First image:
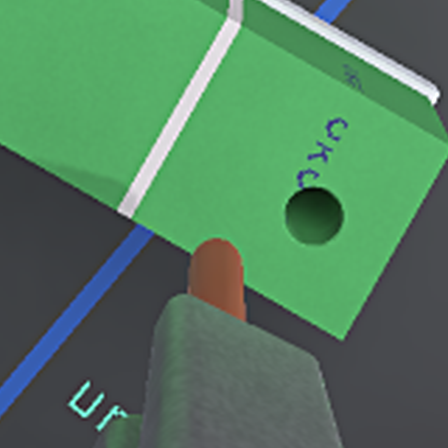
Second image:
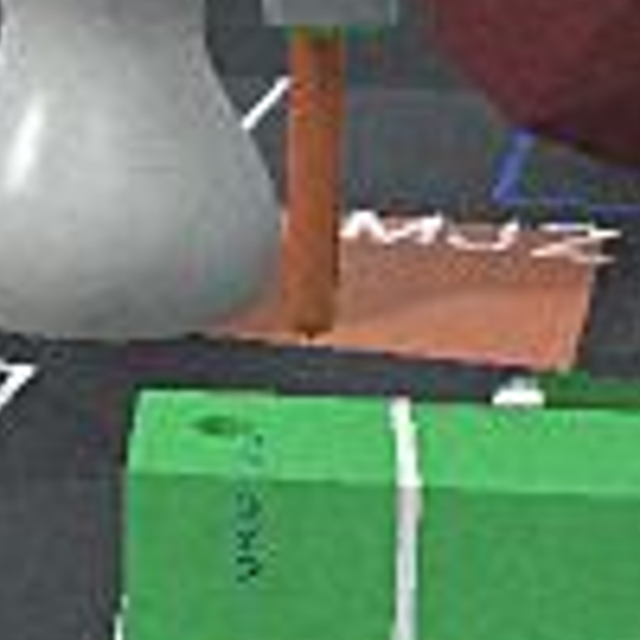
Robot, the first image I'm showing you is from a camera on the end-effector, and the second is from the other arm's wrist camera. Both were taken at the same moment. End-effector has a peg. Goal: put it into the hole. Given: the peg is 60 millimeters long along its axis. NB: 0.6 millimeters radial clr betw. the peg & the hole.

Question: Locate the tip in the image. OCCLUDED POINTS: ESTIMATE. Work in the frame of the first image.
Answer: [216, 257]
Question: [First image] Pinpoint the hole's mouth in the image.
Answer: [313, 216]
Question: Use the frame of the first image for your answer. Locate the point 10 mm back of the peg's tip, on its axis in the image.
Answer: [215, 290]
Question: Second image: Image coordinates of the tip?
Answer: [310, 335]
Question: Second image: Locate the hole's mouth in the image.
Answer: [226, 425]
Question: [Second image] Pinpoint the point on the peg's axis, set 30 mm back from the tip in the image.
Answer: [316, 88]
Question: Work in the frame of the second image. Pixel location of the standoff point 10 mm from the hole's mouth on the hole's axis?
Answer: [228, 343]
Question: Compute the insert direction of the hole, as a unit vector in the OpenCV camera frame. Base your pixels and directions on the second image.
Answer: [0.01, 0.97, 0.23]
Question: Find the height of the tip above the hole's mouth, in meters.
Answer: 0.0091 m
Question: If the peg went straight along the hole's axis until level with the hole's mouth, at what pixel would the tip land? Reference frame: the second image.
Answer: [307, 409]
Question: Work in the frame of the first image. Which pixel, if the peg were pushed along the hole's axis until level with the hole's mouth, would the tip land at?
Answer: [219, 227]
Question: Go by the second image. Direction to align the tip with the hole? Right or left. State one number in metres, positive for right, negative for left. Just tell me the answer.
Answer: -0.0093
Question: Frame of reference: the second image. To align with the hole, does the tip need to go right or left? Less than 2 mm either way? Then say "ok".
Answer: Left
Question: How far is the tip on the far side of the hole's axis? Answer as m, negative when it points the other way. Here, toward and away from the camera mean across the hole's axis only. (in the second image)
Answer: 0.0069
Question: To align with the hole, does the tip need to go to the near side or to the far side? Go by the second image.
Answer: Near side
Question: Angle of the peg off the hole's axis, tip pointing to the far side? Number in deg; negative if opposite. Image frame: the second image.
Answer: 2
